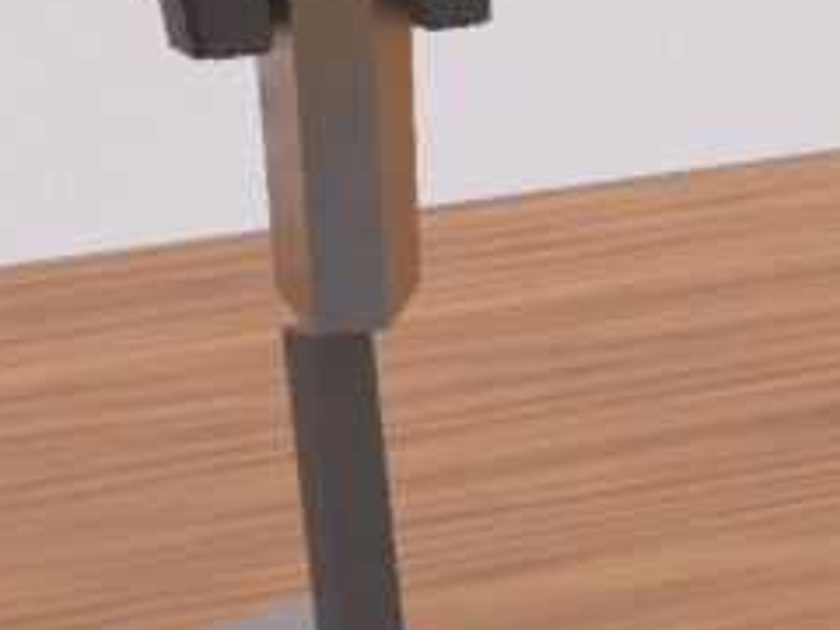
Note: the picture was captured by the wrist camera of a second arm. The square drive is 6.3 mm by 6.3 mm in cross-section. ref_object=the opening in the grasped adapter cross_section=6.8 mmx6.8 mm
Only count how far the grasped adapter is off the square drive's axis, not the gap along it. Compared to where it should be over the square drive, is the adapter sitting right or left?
right
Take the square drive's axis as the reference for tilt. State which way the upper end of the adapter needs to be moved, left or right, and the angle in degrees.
Left, 2 degrees
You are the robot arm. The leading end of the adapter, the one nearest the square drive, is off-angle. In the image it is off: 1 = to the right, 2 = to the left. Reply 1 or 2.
2
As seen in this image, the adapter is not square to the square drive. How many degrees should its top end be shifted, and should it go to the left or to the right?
2 degrees, to the left
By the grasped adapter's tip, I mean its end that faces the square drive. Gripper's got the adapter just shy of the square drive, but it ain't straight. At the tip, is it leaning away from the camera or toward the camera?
Away
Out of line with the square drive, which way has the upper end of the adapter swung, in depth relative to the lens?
Toward the lens
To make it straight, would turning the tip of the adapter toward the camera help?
Yes
